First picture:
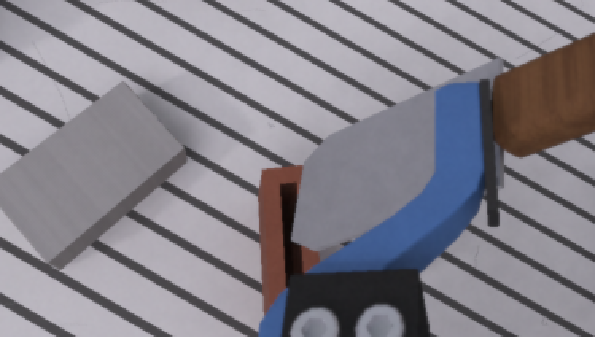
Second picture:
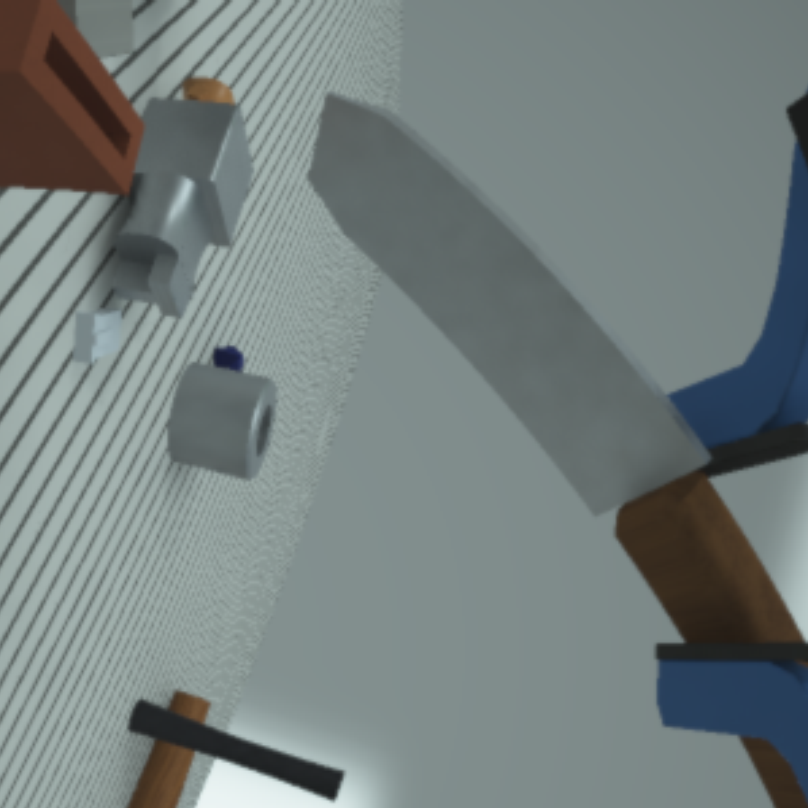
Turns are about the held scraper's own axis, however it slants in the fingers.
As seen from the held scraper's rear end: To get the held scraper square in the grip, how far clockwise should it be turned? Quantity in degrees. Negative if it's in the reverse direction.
-6

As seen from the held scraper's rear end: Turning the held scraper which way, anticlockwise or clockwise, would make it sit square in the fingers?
Anticlockwise

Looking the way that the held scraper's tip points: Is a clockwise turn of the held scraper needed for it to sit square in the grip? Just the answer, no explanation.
No

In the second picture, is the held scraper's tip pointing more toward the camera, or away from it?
Away
